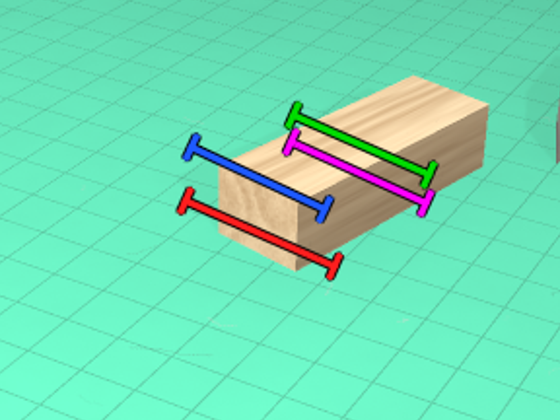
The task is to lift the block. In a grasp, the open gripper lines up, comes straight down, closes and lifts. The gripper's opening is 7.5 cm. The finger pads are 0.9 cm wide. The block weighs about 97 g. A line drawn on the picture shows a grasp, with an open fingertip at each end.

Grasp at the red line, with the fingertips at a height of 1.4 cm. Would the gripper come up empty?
Yes
